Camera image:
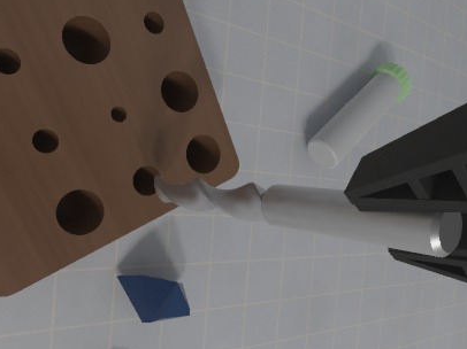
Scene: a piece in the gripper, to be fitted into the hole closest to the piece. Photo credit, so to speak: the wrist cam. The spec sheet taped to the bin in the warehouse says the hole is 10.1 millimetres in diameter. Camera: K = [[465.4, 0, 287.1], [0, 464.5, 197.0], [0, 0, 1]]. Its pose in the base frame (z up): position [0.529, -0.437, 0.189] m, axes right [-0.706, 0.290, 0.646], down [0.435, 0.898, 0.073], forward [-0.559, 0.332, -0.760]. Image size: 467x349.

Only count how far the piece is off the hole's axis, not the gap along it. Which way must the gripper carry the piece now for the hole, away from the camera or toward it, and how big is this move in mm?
Toward the camera, 0.9 mm.
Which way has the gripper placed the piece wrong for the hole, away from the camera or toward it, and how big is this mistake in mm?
Away from the camera, 0.9 mm.
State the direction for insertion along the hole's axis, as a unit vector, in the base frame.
[0.00, 0.00, -1.00]
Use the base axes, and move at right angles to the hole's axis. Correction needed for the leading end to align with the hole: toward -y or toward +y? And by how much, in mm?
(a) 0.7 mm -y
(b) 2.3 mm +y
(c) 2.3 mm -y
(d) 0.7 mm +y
c
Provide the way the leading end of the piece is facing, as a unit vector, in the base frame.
[0.04, -0.03, -1.00]
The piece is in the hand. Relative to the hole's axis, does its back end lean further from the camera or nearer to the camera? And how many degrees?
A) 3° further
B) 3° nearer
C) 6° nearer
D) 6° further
A
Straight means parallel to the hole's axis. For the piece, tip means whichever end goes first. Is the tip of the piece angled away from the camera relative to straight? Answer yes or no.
no
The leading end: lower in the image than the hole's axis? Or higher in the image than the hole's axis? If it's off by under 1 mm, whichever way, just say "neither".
lower
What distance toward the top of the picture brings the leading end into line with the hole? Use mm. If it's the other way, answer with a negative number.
+2.1
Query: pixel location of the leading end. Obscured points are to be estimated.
(162, 189)
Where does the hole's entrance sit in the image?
(147, 180)
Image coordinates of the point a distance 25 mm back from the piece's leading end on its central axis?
(205, 195)
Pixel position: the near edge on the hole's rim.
(132, 179)
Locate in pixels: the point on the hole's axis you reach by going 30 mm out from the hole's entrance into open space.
(191, 185)
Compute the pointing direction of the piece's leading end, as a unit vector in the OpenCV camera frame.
[-0.68, -0.08, 0.73]
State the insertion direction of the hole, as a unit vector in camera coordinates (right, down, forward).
[-0.65, -0.07, 0.76]
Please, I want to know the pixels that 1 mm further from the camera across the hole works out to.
2.9
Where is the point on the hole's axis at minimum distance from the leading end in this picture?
(160, 182)
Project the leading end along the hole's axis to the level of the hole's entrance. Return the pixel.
(149, 187)
